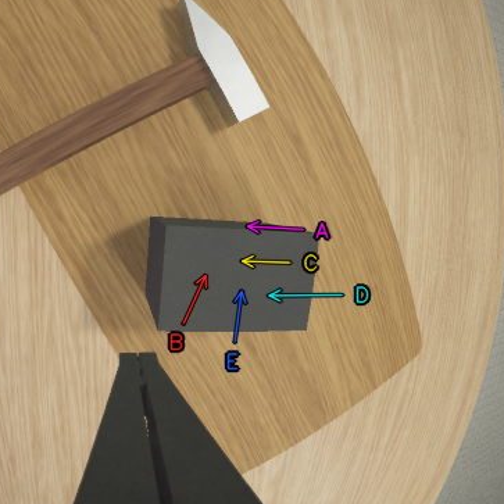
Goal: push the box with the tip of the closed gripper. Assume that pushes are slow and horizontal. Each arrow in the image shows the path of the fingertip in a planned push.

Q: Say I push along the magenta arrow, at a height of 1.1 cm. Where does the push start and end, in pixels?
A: From (303, 229) to (247, 226)

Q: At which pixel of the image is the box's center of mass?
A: (223, 268)

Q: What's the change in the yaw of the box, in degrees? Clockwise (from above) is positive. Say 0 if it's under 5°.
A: -16
